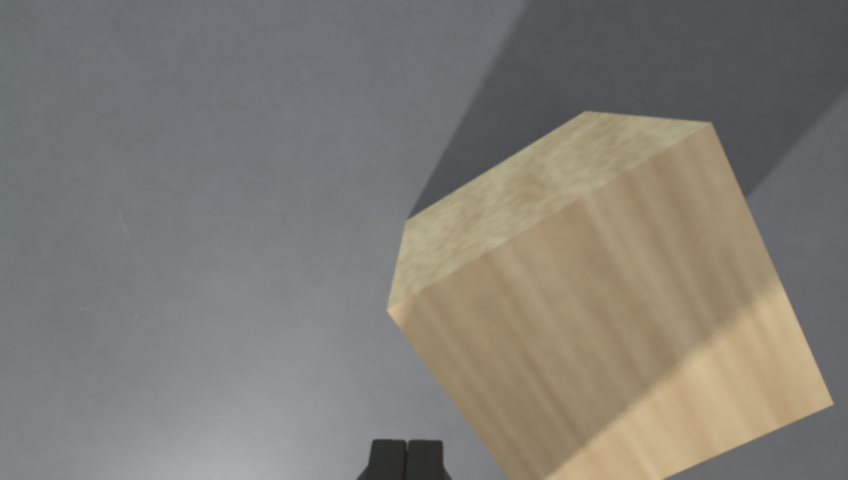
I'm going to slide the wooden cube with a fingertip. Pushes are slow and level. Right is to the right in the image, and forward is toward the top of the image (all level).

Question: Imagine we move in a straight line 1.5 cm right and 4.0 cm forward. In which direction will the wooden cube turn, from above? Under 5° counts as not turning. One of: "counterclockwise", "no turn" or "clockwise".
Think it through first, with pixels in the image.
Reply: The push goes from [407, 450] to [471, 314].
In the image, it goes mostly up.
The center of mass is at [568, 290]. Projected to the push's height, it's at [579, 306].
The push's line passes left of the center of mass.
Pushing up, left of the center of mass, turns it clockwise.
Answer: clockwise
